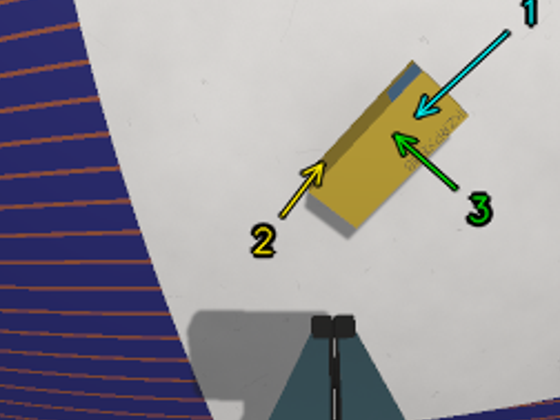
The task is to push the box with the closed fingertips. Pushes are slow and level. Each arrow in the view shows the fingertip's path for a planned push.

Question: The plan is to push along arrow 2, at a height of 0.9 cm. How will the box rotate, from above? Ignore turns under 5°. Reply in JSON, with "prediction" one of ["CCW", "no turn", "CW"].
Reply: {"prediction": "CW"}
